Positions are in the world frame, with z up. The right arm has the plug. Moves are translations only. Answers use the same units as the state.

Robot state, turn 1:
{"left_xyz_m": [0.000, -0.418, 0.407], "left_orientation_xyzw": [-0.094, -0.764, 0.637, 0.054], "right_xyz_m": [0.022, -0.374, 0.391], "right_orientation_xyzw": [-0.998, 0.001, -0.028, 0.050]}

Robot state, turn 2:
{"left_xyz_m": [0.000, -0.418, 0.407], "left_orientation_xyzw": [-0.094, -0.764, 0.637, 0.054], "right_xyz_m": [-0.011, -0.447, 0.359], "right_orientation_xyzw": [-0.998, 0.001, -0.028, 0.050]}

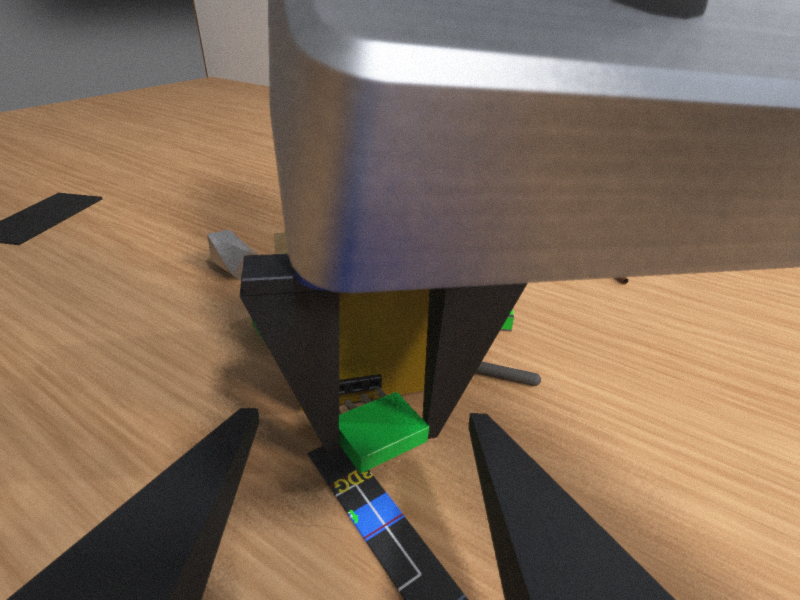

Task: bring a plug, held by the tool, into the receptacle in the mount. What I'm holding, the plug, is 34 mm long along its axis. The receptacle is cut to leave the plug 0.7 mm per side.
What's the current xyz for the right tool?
[-0.011, -0.447, 0.359]
